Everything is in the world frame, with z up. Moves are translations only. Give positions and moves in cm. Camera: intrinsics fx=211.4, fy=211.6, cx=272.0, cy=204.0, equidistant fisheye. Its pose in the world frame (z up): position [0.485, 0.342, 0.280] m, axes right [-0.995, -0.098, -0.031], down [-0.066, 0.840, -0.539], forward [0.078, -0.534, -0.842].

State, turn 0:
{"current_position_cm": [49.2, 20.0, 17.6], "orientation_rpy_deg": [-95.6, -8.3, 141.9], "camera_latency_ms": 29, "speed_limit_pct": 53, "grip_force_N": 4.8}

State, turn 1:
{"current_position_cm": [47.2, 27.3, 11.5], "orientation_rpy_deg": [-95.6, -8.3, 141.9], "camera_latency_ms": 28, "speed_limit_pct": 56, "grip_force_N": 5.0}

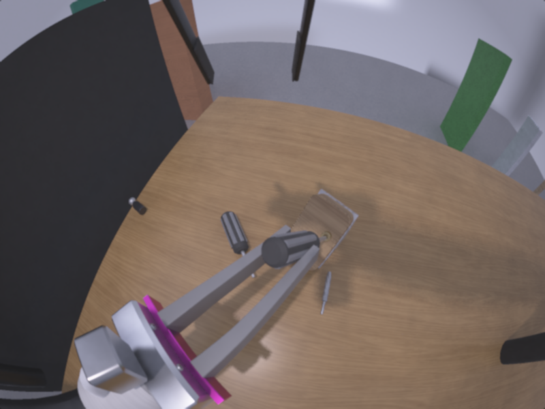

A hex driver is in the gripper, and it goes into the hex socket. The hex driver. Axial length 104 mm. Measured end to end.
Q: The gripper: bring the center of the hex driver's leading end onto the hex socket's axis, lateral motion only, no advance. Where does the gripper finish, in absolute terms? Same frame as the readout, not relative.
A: [47.3, 27.3, 11.5]
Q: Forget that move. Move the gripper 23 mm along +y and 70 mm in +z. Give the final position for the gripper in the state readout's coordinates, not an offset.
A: [47.2, 29.6, 18.5]
